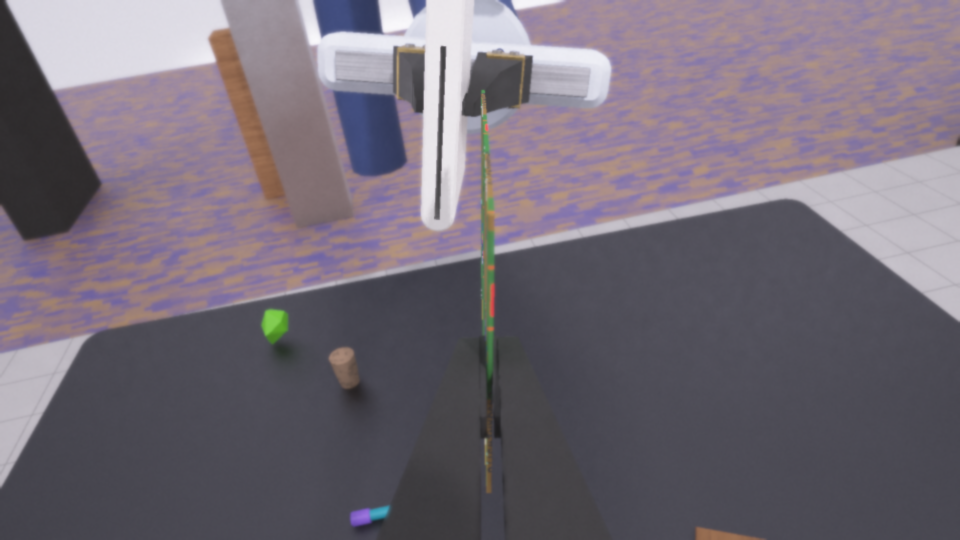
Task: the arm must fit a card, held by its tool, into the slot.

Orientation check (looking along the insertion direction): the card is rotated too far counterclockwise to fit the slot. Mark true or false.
True
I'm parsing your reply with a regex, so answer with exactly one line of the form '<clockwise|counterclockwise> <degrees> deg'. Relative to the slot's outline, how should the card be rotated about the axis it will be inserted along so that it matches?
clockwise 4 deg
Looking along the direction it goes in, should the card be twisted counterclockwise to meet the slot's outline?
No.
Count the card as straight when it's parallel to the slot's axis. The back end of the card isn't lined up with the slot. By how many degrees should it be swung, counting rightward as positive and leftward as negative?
-2°
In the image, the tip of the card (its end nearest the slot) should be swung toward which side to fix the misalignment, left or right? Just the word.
right
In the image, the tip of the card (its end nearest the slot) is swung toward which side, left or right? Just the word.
left
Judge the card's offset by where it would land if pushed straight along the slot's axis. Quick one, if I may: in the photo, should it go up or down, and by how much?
Up, 8.6 mm
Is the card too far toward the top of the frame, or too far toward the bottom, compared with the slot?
Too far toward the bottom
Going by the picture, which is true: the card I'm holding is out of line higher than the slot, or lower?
lower
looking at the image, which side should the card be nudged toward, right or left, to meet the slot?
left
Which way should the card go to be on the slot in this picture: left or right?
left
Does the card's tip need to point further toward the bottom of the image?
Yes
